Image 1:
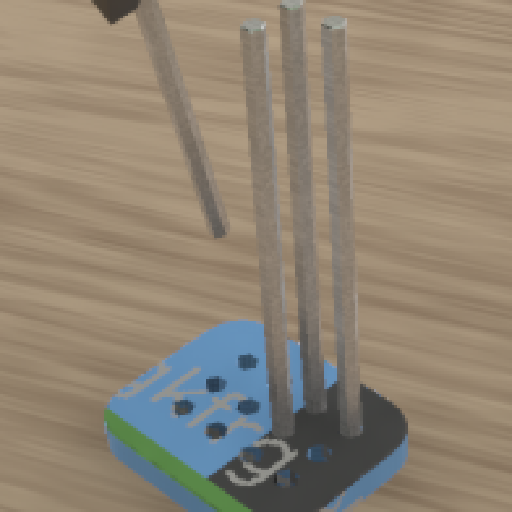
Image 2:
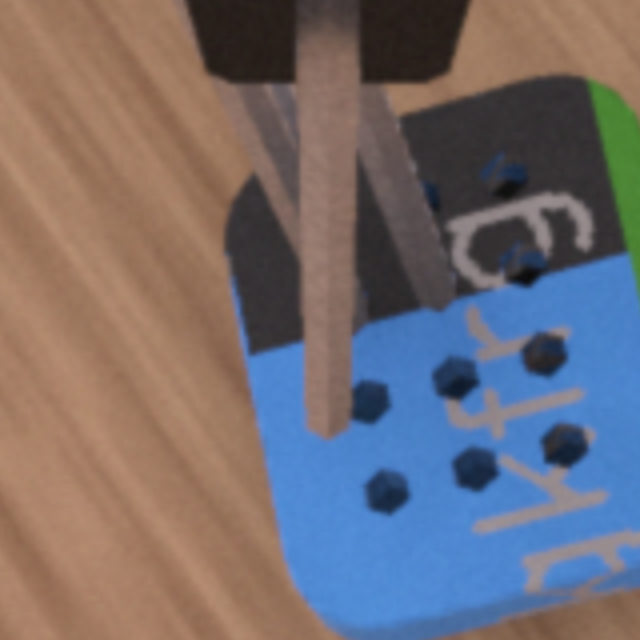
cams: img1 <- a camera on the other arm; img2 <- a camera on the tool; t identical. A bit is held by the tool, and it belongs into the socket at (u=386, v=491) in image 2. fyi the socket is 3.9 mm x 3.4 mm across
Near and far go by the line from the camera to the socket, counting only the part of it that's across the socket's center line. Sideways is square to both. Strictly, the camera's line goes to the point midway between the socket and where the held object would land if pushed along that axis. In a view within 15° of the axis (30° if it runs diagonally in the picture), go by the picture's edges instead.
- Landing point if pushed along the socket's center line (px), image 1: [231, 351]
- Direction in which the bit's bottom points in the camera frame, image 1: [0.24, 0.68, 0.70]
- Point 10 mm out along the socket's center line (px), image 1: [242, 313]
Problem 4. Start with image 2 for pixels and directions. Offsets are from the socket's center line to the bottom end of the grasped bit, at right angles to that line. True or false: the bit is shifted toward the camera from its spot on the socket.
True
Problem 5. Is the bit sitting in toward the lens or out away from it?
in
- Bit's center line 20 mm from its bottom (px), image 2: [328, 273]
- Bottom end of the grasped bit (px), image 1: [220, 231]
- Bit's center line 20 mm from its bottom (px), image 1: [189, 136]
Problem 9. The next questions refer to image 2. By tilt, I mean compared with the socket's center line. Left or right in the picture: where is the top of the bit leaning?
Right
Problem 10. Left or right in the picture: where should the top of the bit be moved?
Left
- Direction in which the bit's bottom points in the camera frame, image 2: [0.00, 0.20, 0.98]
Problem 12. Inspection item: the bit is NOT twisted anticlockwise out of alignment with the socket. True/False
True
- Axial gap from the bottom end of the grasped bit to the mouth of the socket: 24 mm
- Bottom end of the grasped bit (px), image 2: [328, 417]
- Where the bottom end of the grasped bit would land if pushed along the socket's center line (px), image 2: [392, 536]
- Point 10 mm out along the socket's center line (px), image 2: [361, 444]
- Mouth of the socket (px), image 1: [246, 362]
